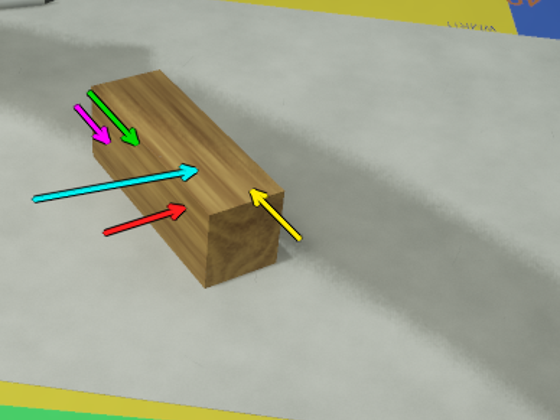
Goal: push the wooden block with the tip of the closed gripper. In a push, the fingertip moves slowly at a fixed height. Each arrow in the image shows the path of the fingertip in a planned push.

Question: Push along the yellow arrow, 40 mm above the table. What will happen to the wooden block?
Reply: It slides along with almost no turn.
